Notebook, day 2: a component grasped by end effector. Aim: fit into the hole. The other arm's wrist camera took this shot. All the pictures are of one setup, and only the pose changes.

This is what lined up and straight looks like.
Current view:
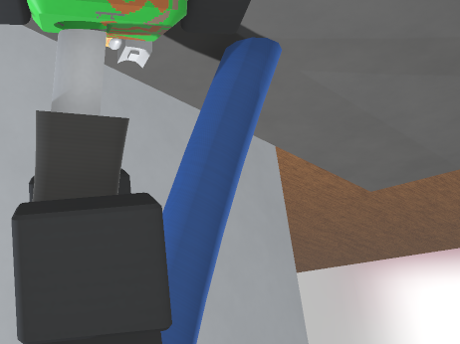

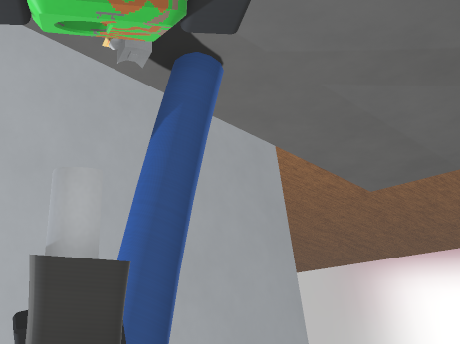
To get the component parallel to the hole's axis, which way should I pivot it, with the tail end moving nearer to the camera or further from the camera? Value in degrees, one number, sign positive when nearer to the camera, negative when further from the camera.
-15
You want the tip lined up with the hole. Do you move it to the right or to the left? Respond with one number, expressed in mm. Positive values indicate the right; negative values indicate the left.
-1
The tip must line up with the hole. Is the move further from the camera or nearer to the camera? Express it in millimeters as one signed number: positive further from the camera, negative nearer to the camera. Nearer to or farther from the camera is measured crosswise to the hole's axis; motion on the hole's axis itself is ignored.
-4
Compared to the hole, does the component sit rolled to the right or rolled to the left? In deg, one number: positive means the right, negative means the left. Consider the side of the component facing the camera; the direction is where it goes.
5
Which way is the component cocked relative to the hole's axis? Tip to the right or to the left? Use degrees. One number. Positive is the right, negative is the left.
-1
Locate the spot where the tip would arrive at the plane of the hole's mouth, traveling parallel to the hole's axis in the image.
x=93, y=32
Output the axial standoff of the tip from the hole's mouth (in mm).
24

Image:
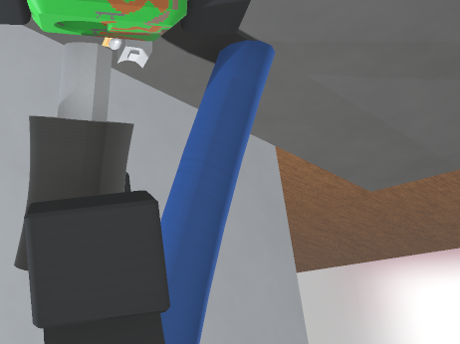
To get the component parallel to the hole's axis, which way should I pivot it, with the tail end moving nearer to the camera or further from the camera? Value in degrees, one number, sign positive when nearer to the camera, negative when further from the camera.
0
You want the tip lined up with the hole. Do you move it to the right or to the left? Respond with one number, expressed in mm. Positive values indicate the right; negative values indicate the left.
-1
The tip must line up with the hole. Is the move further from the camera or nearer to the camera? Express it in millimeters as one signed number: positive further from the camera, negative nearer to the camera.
-8
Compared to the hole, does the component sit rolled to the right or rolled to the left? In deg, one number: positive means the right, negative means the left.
-24
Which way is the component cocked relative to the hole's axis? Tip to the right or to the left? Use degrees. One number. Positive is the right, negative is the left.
0
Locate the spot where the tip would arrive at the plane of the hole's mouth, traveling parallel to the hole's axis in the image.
x=91, y=35
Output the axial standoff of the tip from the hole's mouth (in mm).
2

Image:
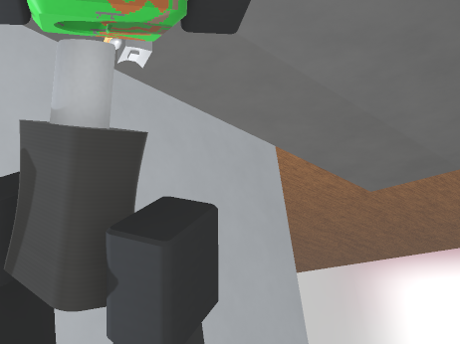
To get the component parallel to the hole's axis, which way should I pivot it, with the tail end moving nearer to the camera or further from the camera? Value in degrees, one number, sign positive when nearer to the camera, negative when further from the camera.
0
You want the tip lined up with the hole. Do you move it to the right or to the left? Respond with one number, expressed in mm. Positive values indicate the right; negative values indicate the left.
0
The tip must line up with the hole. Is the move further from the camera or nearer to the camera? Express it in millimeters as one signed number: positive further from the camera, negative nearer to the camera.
1
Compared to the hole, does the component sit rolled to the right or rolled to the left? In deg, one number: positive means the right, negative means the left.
30
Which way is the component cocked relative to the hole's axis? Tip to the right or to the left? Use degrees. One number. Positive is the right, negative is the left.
0
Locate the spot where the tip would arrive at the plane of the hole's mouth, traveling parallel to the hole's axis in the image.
x=89, y=26
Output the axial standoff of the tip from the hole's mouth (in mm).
3
